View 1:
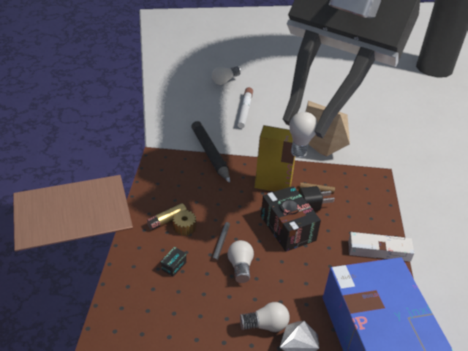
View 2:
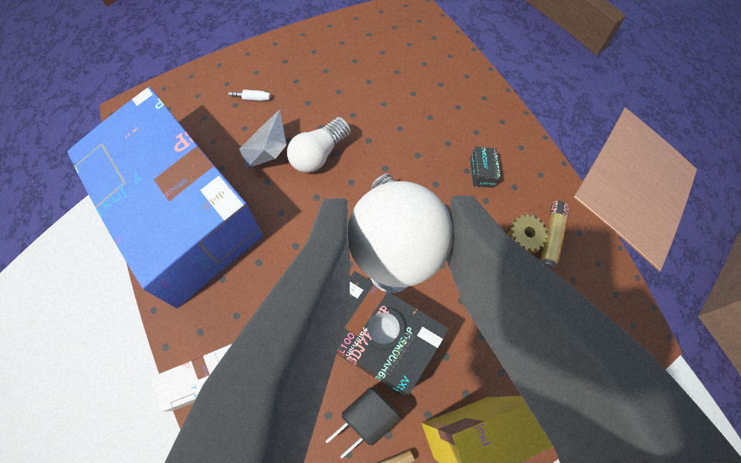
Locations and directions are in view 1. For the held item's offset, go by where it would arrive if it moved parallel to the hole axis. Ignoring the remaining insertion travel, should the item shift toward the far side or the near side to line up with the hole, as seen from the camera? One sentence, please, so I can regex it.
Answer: It should shift toward the far side.
